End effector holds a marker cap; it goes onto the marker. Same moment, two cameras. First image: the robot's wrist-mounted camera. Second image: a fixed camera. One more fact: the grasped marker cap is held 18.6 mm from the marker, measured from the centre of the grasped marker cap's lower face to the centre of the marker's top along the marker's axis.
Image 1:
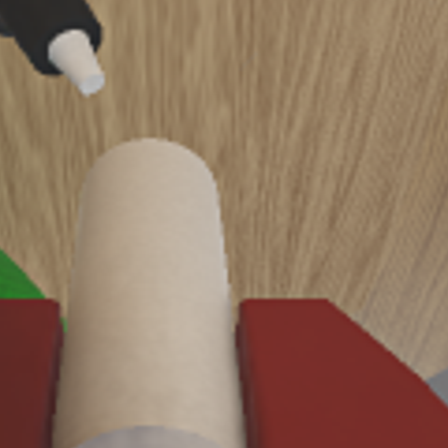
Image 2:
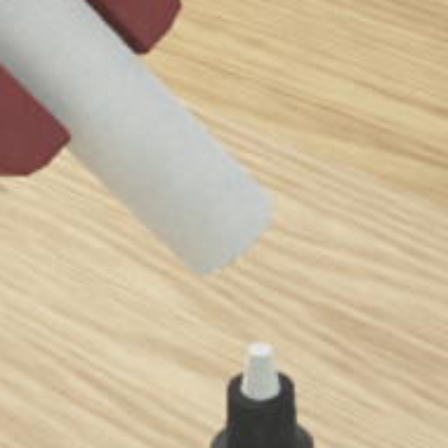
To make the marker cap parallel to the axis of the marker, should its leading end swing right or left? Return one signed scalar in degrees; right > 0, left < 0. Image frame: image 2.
-39
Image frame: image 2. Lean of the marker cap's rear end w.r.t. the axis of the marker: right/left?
Left
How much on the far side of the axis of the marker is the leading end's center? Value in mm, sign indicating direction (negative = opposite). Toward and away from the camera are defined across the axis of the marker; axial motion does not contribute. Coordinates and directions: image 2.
-0.2
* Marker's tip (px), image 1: [92, 84]
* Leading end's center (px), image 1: [149, 199]
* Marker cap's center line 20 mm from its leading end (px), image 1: [149, 306]
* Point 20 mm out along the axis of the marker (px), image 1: [174, 211]
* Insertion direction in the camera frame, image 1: [-0.46, -0.80, 0.39]
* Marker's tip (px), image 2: [259, 349]
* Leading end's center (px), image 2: [233, 236]
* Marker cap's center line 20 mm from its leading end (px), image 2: [128, 130]
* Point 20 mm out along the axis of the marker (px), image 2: [256, 226]
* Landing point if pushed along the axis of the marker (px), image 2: [237, 350]
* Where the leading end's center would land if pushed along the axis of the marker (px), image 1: [73, 80]
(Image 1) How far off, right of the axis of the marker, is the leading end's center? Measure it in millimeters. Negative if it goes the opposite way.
-1.6
